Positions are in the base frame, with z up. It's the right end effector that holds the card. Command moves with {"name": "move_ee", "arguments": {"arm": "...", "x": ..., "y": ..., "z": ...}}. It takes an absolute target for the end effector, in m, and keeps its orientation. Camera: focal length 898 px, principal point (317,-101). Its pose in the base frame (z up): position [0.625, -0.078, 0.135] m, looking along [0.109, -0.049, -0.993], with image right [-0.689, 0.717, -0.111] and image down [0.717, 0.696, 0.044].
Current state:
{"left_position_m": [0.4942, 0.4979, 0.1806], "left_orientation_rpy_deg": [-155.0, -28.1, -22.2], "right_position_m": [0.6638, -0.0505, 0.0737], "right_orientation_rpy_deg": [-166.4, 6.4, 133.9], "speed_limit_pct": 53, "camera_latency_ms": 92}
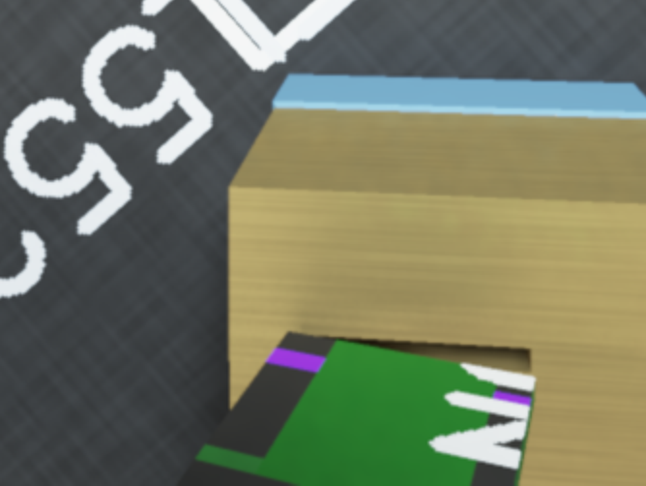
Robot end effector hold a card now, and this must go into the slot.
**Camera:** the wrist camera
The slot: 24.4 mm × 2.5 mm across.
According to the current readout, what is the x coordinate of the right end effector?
0.6638
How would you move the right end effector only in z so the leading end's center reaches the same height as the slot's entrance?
{"name": "move_ee", "arguments": {"arm": "right", "x": 0.6638, "y": -0.0505, "z": 0.0698}}
